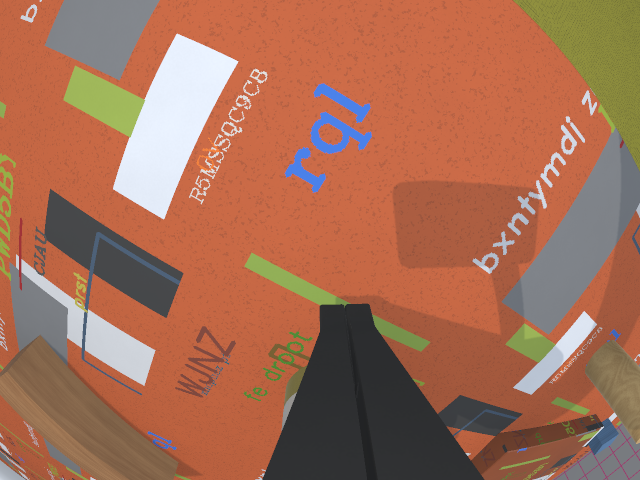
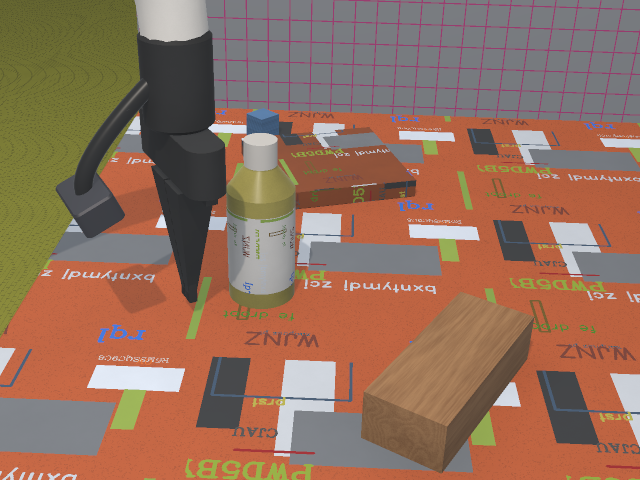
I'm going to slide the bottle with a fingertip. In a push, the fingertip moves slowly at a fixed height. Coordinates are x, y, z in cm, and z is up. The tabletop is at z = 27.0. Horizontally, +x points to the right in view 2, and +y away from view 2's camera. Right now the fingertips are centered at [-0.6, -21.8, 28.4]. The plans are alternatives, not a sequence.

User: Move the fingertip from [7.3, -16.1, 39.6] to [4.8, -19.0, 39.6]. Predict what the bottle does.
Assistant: It starts to tip over.

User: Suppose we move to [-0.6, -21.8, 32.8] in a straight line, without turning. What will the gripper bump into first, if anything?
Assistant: Nothing

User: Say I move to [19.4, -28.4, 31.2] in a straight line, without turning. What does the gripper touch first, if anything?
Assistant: The bottle

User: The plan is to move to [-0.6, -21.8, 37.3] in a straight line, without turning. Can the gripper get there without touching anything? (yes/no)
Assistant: yes

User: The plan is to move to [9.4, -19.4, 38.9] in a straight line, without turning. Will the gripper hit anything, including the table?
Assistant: Yes
